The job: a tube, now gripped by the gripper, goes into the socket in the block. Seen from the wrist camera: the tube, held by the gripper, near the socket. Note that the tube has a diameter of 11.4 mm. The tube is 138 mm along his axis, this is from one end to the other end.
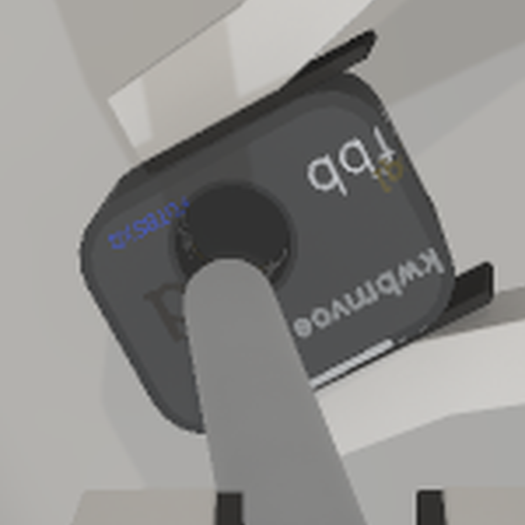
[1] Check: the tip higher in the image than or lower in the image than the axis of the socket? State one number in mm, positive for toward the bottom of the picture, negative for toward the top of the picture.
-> 6
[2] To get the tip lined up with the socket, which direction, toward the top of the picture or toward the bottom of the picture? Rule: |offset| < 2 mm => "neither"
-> Up
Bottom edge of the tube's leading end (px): (229, 349)
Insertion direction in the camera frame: [0.00, -0.34, 0.94]
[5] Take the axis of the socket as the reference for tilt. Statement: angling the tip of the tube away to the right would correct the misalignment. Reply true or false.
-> true
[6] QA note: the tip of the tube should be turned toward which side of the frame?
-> Right
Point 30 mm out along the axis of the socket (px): (222, 287)
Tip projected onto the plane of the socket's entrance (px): (232, 289)
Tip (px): (229, 304)
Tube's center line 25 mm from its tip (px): (241, 346)
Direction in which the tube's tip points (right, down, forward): [-0.09, -0.34, 0.94]
